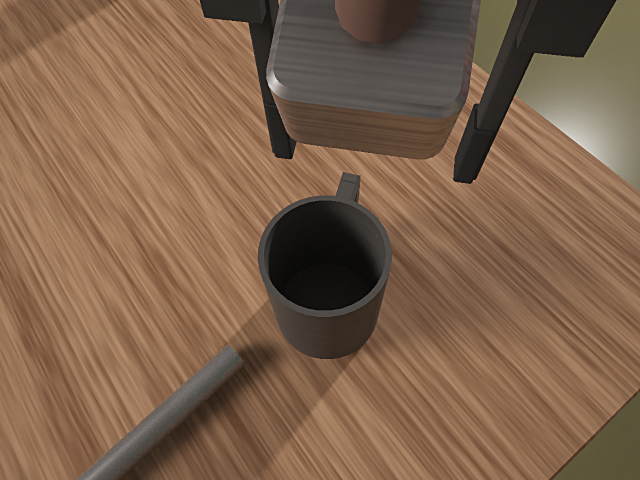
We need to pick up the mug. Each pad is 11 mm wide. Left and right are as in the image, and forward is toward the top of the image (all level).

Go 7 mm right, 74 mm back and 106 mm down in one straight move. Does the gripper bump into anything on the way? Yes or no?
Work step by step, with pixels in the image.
Path of the gripper's tip: [373, 157] to [379, 380]
Height above the table: 173 mm to 67 mm
After 94 mm, a finger hits the mug at [305, 314].
Answer: Yes
